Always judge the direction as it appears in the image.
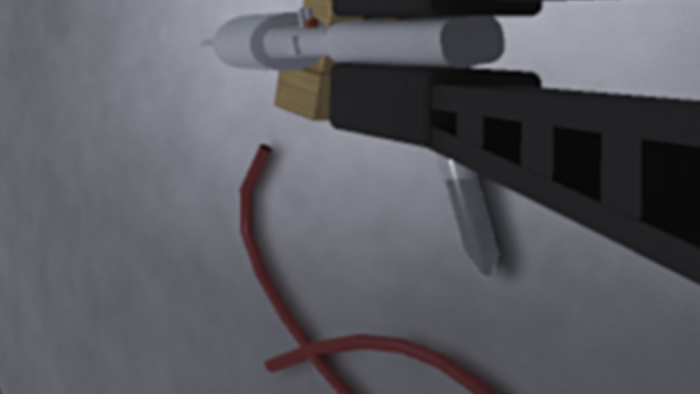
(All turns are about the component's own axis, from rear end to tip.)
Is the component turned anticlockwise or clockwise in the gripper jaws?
anticlockwise
